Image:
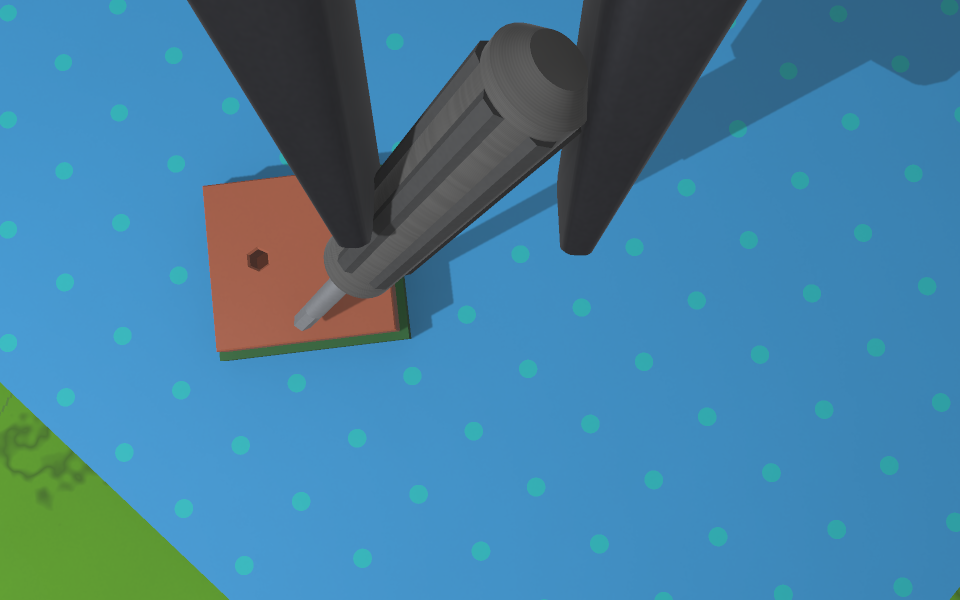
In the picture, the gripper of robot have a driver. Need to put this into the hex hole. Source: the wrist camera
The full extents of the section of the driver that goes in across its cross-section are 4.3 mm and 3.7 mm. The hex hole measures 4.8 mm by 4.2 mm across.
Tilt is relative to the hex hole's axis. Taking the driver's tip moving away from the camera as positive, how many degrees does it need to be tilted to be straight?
-26°
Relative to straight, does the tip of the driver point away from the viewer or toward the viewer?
away
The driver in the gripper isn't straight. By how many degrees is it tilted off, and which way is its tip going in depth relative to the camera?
26°, tip away from the camera
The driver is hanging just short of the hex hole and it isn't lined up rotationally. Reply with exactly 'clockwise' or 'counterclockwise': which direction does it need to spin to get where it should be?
counterclockwise
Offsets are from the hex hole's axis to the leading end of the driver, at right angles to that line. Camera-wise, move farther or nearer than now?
Farther
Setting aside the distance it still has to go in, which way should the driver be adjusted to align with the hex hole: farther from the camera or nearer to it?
Farther
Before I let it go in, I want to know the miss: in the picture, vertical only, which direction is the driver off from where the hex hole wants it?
Down
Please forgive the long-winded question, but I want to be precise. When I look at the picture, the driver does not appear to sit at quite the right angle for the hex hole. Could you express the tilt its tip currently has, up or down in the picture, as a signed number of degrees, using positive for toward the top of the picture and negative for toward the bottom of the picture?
-23°
